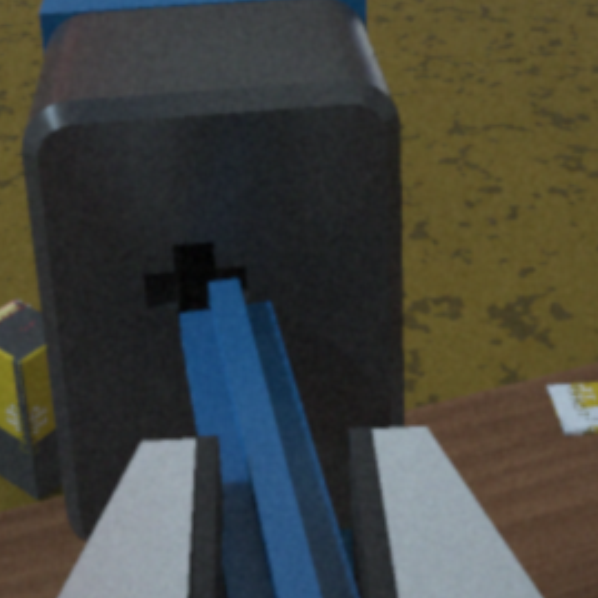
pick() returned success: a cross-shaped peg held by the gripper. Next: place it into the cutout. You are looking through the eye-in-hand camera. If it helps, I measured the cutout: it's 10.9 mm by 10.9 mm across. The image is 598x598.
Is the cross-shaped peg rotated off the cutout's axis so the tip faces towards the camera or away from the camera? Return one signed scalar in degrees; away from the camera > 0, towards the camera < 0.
0

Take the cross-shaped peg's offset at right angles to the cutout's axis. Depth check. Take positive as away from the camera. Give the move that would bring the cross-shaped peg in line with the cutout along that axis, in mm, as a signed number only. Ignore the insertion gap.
-2.3

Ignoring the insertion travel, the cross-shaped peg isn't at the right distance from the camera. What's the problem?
It's too far from the camera.

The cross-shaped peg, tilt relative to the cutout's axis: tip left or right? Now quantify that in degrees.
6 deg left

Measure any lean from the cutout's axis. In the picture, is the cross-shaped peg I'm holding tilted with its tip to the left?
Yes

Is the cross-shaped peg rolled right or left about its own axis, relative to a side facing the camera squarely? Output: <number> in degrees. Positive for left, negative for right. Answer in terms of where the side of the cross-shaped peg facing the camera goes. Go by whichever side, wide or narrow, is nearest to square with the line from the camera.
-8

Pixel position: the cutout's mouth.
(196, 287)

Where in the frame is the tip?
(225, 317)

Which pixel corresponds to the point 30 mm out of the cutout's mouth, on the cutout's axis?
(202, 492)

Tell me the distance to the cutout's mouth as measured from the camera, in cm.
13.3 cm

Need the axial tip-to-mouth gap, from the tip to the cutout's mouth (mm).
2.3

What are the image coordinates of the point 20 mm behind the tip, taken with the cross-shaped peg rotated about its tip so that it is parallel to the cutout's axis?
(234, 449)

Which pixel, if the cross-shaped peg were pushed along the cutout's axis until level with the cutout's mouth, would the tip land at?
(224, 304)
